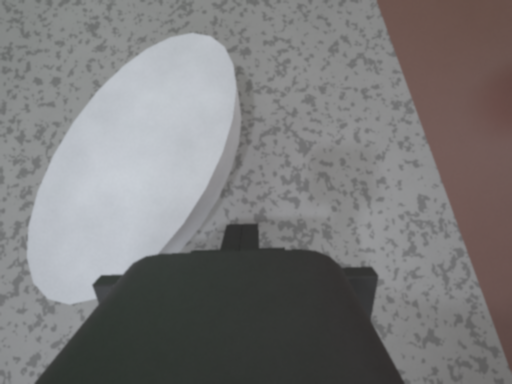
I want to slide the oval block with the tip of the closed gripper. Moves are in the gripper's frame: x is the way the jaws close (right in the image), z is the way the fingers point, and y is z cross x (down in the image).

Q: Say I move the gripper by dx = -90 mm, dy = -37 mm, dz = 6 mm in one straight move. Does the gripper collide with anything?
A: Yes.

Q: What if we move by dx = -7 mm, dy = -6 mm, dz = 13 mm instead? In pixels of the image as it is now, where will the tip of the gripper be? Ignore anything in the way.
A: (232, 216)

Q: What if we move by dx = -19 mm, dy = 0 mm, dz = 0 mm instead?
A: (210, 236)
